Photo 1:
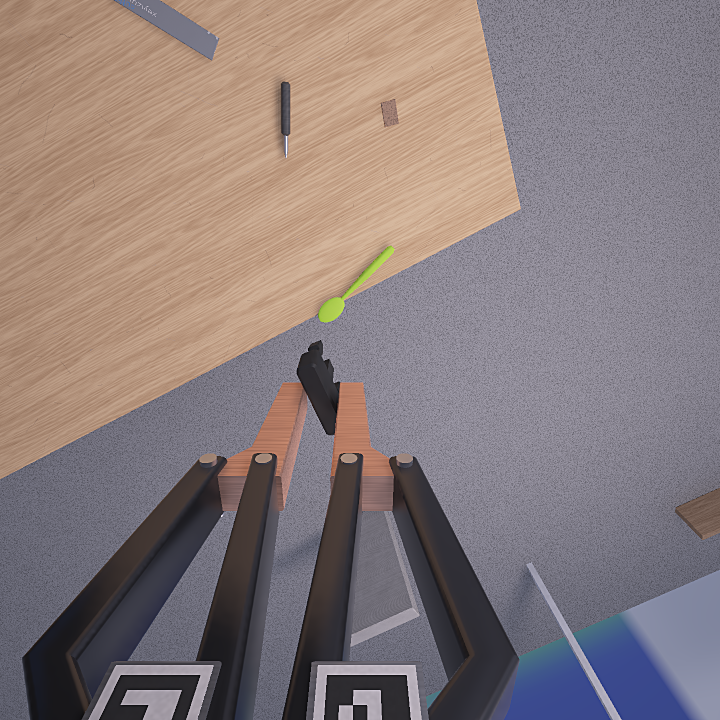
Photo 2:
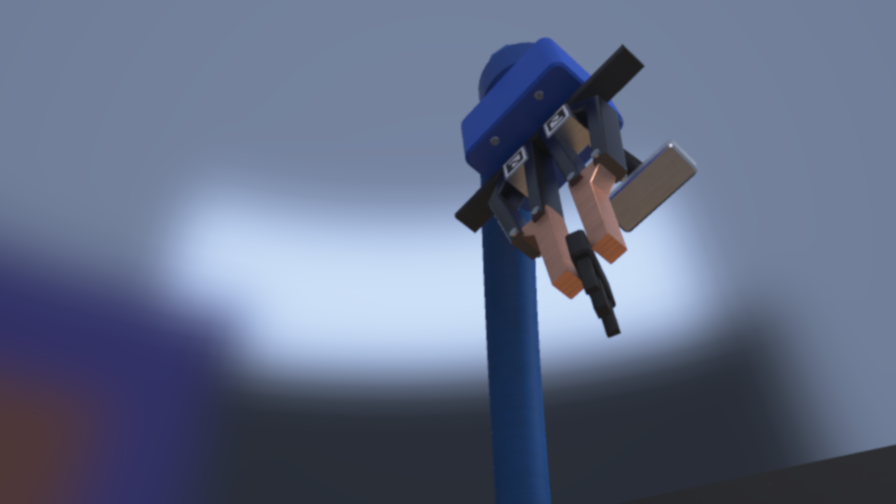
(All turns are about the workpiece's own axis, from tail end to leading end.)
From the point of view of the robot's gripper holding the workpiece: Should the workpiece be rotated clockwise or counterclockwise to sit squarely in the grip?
clockwise
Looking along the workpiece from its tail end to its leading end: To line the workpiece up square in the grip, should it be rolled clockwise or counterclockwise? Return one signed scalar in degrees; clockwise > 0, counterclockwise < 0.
22
